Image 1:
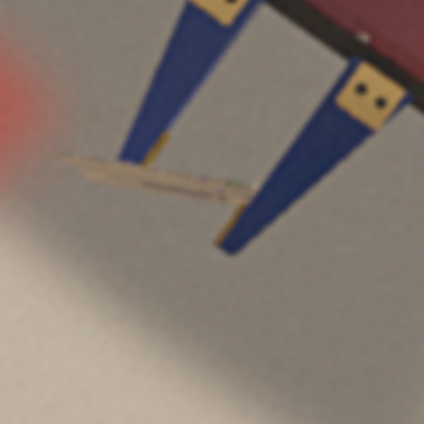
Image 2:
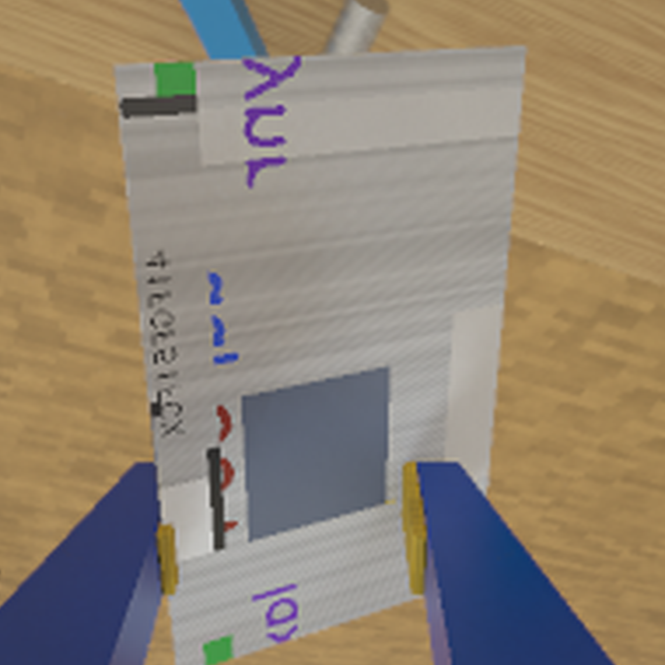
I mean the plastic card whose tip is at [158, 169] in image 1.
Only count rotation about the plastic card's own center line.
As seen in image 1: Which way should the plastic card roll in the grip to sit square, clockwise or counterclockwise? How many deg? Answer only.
26.4° clockwise
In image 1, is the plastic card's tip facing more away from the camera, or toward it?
Toward
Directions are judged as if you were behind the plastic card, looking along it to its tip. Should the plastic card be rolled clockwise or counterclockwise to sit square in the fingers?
Counterclockwise
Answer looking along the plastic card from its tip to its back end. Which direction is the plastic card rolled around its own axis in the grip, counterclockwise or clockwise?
Counterclockwise
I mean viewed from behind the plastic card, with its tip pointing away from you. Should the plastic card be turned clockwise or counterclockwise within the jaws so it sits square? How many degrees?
26.4° counterclockwise
